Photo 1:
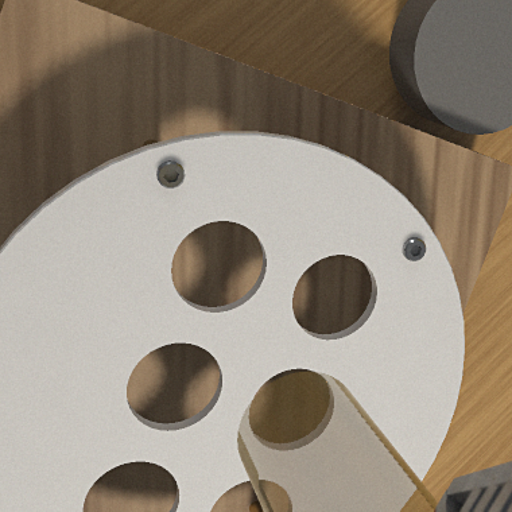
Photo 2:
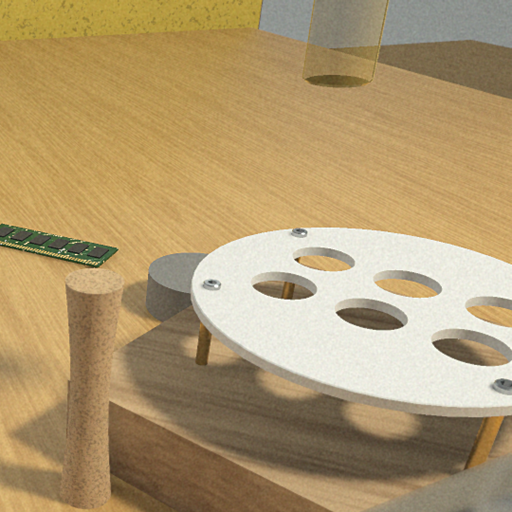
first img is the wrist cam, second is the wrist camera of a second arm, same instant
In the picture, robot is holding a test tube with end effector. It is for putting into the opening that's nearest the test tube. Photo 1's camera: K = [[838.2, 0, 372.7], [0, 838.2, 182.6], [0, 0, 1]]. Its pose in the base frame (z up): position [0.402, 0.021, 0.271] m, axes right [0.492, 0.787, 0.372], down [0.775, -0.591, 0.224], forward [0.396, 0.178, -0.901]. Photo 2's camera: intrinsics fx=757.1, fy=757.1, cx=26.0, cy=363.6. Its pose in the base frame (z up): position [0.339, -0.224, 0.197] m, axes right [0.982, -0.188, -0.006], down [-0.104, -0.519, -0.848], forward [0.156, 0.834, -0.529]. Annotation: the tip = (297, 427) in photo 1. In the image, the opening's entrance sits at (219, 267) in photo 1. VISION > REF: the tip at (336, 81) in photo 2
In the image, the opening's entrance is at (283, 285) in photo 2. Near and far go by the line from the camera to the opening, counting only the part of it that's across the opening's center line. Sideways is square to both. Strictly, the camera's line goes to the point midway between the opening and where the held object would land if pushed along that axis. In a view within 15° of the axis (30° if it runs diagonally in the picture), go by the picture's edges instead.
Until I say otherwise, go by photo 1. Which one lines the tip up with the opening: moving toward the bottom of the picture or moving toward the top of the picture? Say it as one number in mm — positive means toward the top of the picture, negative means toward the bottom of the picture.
+4

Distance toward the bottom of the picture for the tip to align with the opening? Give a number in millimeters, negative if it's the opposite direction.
-4

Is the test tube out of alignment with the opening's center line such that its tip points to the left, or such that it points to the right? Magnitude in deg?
0°
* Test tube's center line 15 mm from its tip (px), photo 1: (324, 471)
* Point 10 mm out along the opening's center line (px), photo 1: (228, 280)
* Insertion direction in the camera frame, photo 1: [-0.37, -0.22, 0.90]
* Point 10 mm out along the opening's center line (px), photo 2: (288, 261)
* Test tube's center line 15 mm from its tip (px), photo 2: (345, 31)
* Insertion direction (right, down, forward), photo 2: [0.01, 0.85, 0.53]
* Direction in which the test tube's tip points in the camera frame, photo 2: [0.03, 0.85, 0.53]
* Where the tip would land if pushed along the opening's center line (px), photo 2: (294, 289)
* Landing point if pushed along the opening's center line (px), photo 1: (211, 283)

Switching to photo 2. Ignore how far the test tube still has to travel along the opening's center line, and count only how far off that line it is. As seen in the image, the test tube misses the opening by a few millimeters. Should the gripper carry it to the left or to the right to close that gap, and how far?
To the left, 4 mm

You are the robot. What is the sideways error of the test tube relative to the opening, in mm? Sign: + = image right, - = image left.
+4 mm
